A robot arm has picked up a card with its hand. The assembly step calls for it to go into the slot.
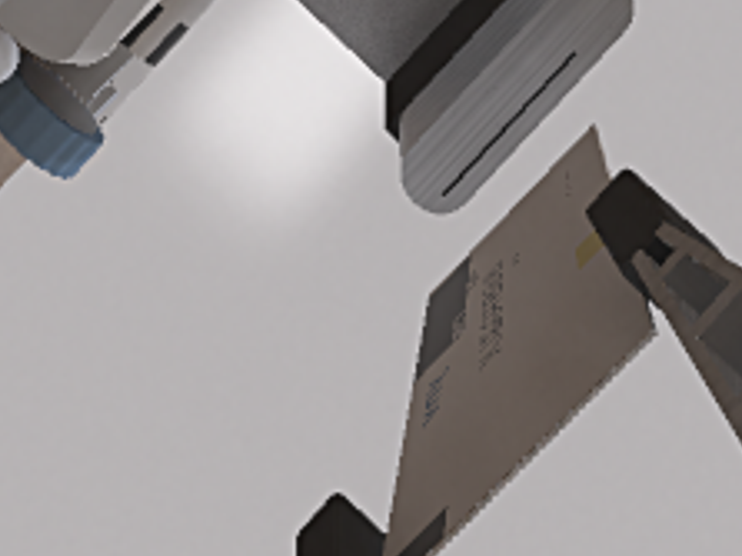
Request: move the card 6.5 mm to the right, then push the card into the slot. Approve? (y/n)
No. Tilt the card's rear end 7 degrees to the right and 4 degrees away from the viewer, pivoting on its tip. Then make that move, and push it straight in.
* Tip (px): (511, 211)
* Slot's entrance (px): (509, 124)
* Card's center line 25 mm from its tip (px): (511, 262)
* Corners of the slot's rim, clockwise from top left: (571, 53), (575, 56), (447, 194), (444, 191)
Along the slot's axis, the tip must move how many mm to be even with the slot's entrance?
Can't tell exactly from this far: about 28 to 57 mm. A closer look would help.
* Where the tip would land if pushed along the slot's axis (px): (486, 130)
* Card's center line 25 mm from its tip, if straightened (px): (528, 266)
